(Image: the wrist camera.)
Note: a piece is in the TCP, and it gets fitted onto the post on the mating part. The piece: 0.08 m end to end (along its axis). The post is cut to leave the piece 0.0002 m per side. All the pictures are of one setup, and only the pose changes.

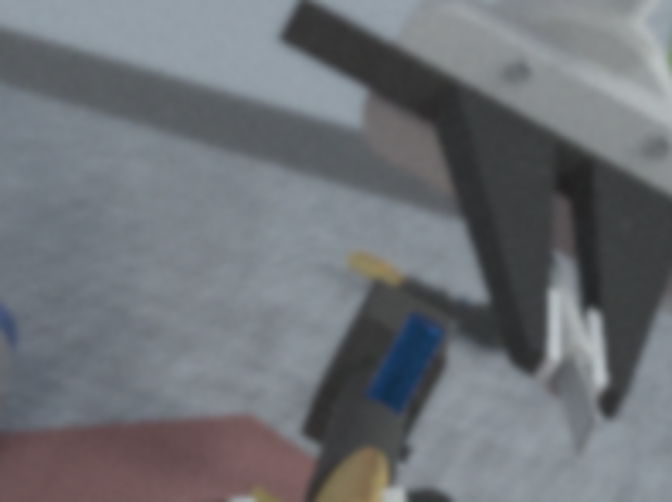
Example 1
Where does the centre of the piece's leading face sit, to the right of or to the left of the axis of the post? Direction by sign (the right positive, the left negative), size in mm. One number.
-23.8
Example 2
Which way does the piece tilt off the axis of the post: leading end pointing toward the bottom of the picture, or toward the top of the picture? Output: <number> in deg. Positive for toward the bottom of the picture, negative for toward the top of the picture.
-1.7
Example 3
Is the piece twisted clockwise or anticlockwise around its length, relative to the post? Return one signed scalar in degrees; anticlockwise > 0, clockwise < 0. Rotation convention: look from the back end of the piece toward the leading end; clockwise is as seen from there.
-0.8
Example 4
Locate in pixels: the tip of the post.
(588, 436)

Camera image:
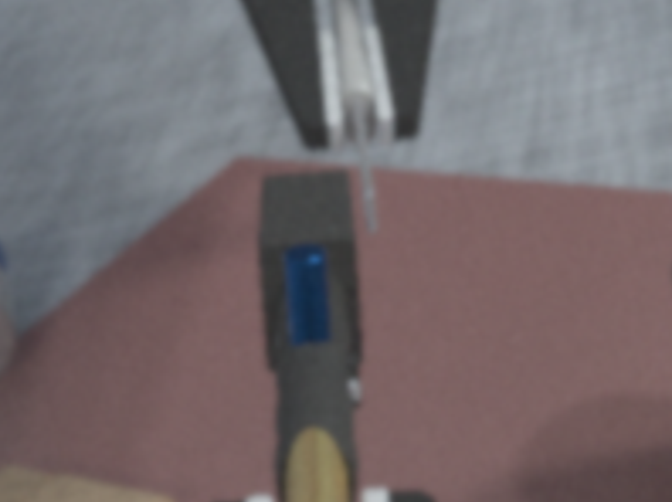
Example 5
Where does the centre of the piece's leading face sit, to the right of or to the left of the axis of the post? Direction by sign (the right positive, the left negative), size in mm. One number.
-7.3
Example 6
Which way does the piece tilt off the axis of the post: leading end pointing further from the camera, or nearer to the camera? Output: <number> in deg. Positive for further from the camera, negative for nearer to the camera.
0.0
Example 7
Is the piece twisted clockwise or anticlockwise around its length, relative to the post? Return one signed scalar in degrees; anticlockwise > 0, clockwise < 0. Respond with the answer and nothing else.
-2.2
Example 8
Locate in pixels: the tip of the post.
(370, 214)

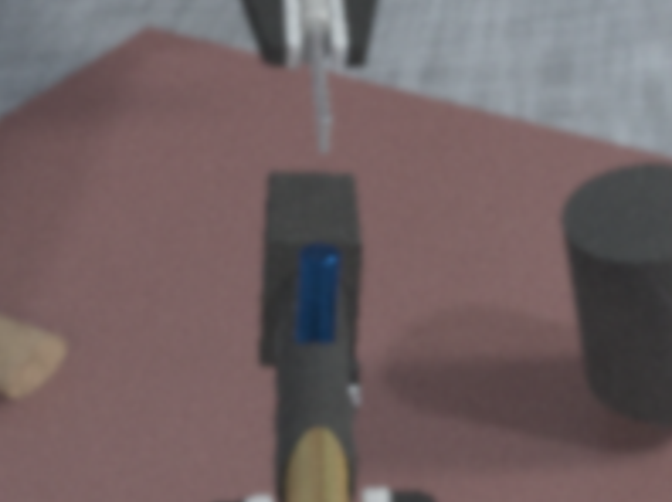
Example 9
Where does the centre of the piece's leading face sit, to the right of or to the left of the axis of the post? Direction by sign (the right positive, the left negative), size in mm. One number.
-3.2
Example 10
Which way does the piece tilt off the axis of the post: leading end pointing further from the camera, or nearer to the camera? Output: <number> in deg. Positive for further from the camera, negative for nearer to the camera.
5.6
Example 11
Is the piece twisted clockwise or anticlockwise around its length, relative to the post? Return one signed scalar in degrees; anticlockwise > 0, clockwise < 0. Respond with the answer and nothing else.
0.5
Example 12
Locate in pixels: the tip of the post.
(325, 137)
